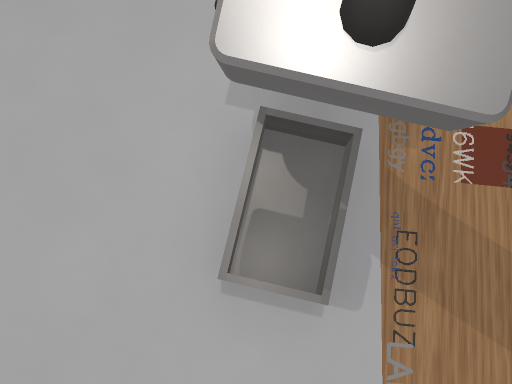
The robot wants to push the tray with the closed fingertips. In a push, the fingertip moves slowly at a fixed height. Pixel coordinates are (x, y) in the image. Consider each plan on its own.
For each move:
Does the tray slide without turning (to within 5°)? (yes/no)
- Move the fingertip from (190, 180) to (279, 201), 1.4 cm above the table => yes
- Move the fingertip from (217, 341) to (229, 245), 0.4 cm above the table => no
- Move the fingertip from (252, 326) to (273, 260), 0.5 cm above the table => yes
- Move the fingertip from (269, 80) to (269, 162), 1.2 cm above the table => no
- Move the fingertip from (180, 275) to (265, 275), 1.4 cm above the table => no
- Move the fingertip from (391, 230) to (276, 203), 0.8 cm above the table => yes
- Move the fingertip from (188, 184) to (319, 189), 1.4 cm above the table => no
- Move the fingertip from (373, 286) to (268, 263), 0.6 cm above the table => no
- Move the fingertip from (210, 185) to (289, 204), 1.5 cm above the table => yes
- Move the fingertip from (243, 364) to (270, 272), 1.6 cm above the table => yes
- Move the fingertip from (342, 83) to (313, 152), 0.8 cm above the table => yes
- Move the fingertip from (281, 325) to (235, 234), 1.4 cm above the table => no
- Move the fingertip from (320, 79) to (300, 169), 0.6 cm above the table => yes
